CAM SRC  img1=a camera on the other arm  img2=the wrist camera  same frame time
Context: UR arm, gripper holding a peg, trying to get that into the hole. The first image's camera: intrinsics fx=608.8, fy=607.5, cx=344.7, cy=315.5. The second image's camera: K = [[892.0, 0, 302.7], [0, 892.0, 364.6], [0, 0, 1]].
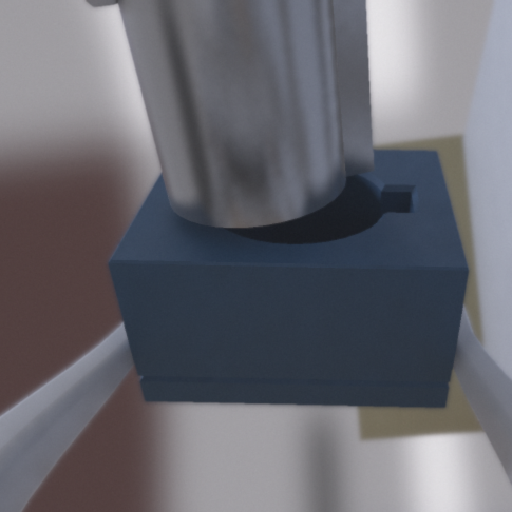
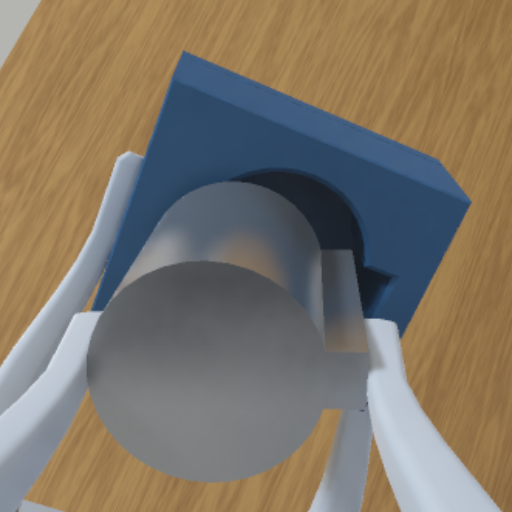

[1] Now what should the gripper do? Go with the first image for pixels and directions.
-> Swing the peg's rear end 5° right and 3° closer to the camera, pivoting on its leading end. Roll it 22° clockwise, as seen from its rear end. Move the peg 8 mm right and 2 mm farther from the camera. Then slide it straight in.
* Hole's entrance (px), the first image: (299, 196)
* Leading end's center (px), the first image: (258, 186)
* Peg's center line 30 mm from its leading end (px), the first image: (229, 8)
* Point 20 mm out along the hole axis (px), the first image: (295, 91)
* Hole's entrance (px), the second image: (277, 260)
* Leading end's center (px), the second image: (235, 269)
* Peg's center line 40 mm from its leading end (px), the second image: (214, 350)
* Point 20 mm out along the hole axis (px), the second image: (281, 301)
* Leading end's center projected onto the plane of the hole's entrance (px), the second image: (235, 262)
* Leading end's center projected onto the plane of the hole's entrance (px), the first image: (259, 203)
